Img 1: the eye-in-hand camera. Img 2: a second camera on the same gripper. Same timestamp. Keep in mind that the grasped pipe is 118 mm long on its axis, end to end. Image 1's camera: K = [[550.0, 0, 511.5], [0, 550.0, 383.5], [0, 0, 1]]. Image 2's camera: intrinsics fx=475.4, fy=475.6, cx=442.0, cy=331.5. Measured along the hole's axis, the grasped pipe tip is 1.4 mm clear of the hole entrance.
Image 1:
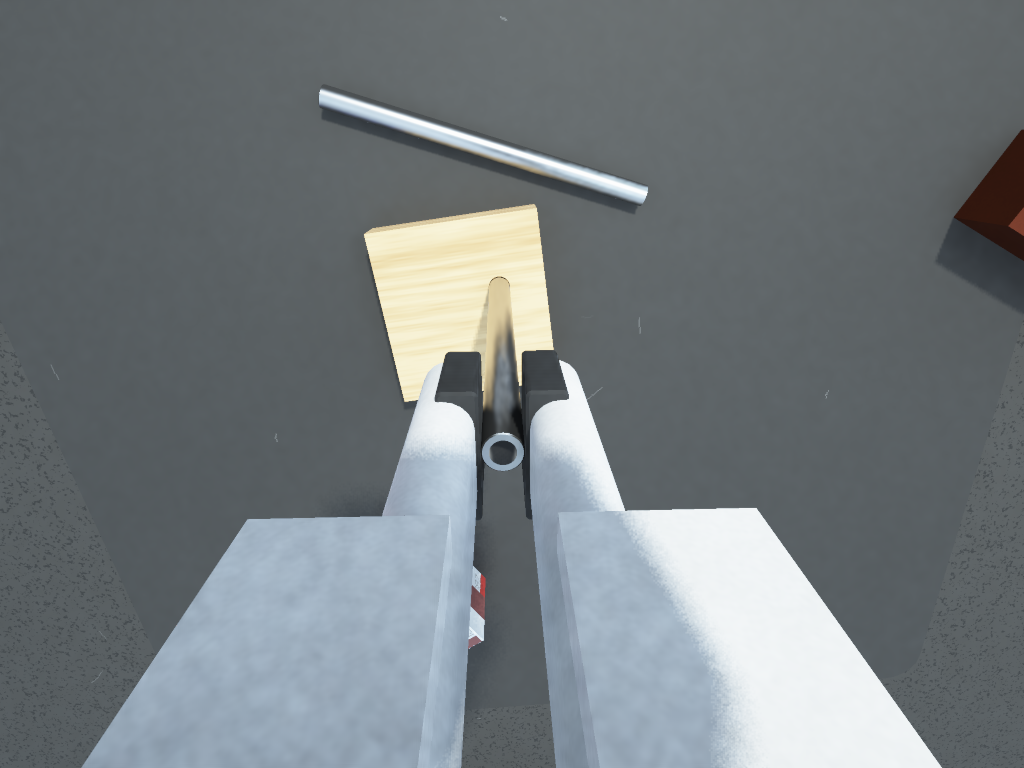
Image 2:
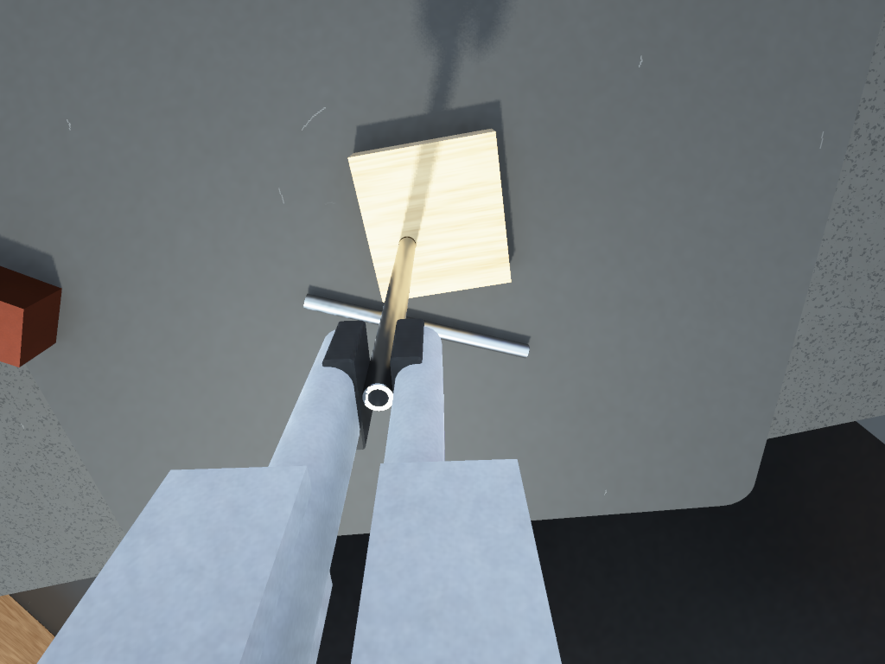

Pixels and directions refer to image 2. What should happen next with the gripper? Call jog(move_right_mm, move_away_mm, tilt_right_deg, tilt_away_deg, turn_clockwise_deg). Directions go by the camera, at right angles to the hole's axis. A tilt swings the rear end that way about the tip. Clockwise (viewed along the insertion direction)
jog(0.0, 0.0, 0, 0, 0)
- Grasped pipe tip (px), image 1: x=499, y=287
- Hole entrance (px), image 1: x=499, y=287
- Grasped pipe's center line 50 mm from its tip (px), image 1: x=500, y=329
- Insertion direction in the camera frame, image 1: [-0.02, -0.40, 0.92]
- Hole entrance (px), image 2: x=407, y=244
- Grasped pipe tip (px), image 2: x=407, y=245
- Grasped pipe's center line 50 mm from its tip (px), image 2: x=399, y=287
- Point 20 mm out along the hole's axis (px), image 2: x=404, y=259
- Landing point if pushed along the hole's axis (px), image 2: x=407, y=244
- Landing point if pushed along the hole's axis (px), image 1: x=499, y=287
